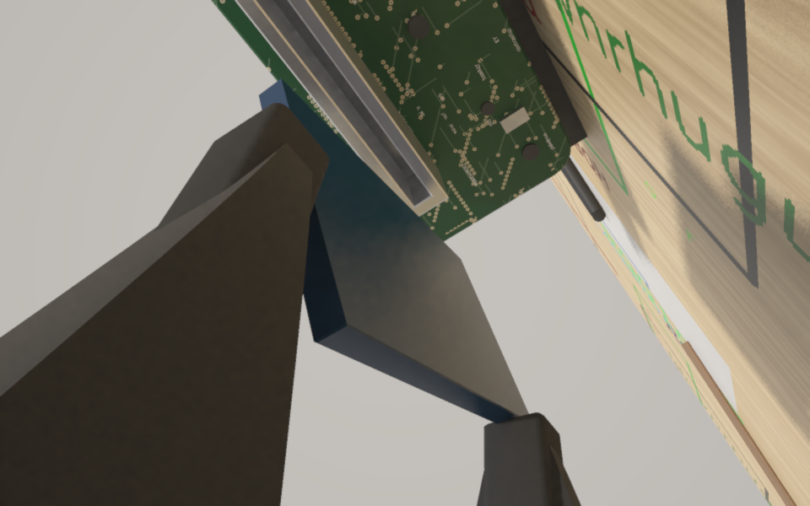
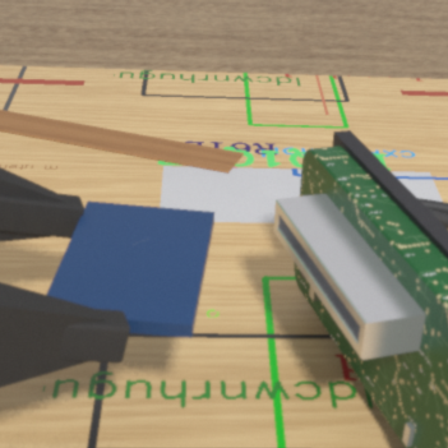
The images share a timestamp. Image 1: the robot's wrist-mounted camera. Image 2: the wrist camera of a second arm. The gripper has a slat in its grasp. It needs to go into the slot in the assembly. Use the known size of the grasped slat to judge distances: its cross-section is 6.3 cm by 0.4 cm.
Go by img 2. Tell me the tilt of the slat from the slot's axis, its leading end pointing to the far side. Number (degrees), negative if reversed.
-18

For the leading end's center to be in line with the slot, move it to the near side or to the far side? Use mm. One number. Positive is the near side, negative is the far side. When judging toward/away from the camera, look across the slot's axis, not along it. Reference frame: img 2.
8.7

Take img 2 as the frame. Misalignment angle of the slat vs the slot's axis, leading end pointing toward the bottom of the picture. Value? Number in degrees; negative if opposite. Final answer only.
12

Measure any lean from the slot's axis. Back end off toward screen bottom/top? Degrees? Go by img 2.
Toward screen top, 12°
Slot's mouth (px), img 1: (345, 98)
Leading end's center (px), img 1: (384, 196)
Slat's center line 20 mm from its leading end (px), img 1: (416, 284)
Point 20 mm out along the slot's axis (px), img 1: (347, 134)
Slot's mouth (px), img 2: (314, 272)
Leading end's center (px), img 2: (204, 269)
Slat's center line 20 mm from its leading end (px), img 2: (134, 263)
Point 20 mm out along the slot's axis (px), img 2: (248, 281)
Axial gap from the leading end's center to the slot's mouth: 29.8 mm
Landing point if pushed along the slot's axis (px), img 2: (302, 256)
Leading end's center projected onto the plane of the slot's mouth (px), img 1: (373, 133)

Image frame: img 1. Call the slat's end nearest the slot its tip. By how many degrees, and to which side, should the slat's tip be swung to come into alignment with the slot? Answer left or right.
9 degrees, right
